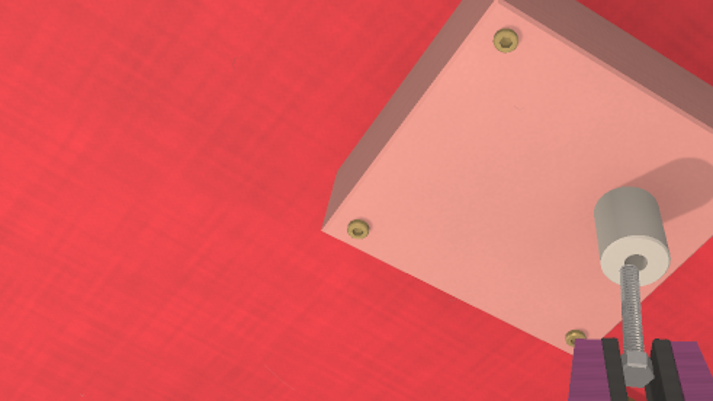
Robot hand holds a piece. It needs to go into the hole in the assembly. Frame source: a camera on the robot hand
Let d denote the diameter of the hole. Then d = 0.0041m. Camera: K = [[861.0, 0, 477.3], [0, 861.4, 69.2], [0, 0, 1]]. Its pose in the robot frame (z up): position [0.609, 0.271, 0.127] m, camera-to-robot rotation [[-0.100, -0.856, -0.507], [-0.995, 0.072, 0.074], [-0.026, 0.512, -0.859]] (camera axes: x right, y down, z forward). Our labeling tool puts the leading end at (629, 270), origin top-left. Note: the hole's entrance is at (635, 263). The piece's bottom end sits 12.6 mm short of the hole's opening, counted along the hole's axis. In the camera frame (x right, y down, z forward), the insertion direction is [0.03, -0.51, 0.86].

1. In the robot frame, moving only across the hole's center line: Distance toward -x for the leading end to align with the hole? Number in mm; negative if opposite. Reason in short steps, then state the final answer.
Move to the right ≈ 1.3 mm, along [0.12, -0.99, 0.00]
Move further from the camera ≈ 10.8 mm, along [-0.99, -0.12, 0.00]
x: 1.3 × 0.12 + 10.8 × -0.99 = -10.5 mm
So: 10.5

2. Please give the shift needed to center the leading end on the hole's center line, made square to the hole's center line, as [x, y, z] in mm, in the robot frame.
[-10.5, -2.6, 0.0]

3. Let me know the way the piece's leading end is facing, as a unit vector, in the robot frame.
[-0.01, -0.08, -1.00]

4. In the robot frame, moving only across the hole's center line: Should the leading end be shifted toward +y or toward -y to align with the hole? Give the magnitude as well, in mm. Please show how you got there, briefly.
Move to the right ≈ 1.3 mm, along [0.12, -0.99, 0.00]
Move further from the camera ≈ 10.8 mm, along [-0.99, -0.12, 0.00]
y: 1.3 × -0.99 + 10.8 × -0.12 = -2.6 mm
So: -y, 2.6 mm

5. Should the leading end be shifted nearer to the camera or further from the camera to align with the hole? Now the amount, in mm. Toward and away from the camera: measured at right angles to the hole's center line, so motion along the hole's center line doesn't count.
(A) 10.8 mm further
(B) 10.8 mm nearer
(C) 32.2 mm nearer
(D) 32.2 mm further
A
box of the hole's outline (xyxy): [624, 254, 647, 271]
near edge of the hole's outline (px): (634, 254)
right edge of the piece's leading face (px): (638, 269)
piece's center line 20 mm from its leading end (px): (634, 372)
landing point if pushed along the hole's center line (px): (619, 218)
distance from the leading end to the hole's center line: 10.9 mm
